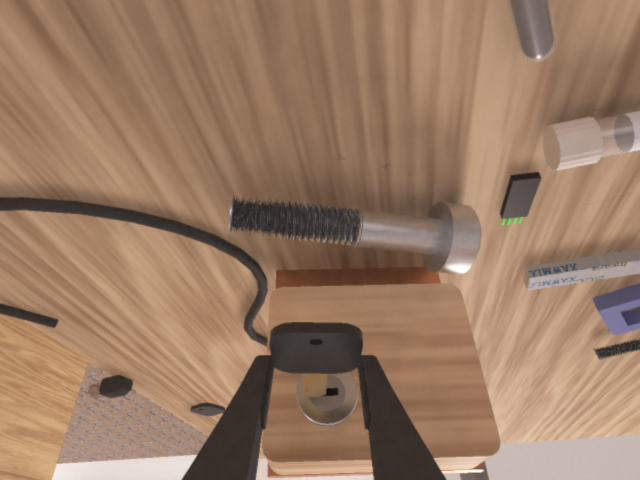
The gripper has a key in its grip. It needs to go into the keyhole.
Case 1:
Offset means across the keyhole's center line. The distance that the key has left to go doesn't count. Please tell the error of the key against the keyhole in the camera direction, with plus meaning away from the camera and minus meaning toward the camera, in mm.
-1.5 mm
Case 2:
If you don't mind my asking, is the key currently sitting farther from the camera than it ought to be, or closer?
closer
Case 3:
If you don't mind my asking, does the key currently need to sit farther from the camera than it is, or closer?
farther
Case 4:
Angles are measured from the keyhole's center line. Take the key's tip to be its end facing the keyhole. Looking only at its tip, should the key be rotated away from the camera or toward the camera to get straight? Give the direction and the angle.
Away from the camera, 3°
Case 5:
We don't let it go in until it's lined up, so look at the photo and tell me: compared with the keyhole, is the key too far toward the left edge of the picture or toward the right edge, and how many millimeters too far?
Toward the left edge, 4.6 mm
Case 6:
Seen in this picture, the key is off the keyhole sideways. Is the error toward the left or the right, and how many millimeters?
Toward the left, 4.6 mm
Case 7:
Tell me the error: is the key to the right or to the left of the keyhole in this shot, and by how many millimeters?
To the left, 4.6 millimeters
